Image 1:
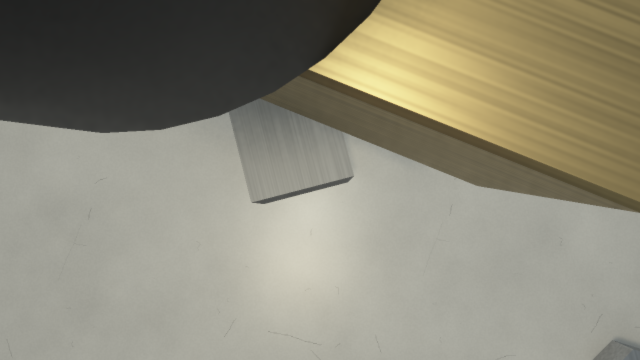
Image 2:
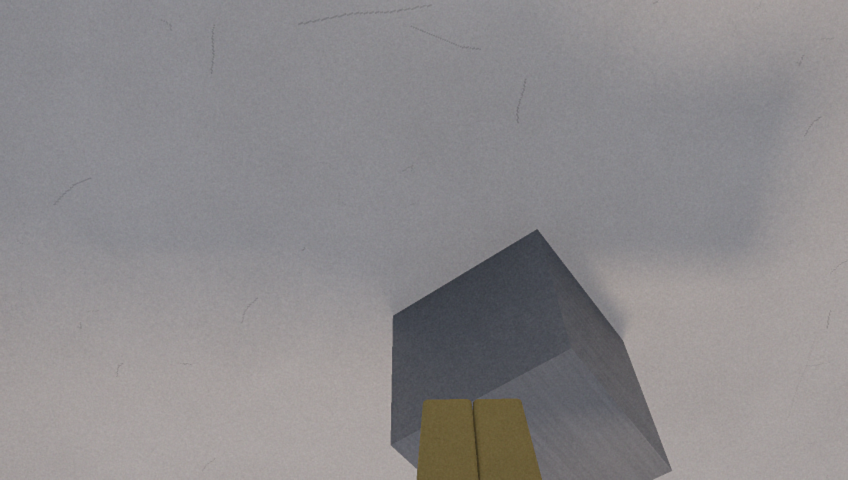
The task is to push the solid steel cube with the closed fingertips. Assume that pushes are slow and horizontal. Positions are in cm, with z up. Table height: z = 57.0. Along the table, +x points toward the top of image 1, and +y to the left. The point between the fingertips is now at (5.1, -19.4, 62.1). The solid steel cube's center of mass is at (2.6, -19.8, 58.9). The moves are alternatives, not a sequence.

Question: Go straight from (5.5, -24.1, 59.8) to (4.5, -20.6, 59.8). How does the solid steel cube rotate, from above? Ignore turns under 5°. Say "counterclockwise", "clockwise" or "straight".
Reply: counterclockwise

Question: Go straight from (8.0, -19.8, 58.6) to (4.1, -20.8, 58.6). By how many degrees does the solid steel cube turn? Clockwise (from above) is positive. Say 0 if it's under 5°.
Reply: 29

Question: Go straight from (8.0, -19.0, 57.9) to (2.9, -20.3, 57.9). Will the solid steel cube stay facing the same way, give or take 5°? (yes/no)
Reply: no

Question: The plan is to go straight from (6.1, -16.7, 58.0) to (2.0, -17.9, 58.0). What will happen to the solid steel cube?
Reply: It slides, and turns counterclockwise by about 55° (seen from above).

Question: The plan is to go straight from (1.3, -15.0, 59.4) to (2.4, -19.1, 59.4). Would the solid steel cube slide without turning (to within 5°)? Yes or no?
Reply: Yes

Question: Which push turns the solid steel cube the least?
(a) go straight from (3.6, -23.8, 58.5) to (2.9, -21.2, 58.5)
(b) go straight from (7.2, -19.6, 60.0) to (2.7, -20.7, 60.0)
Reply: (a)

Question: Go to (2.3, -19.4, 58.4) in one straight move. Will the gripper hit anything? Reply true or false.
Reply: true

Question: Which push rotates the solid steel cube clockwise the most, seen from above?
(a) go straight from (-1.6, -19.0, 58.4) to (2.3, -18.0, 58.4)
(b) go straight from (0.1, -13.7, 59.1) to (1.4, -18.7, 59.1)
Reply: (a)
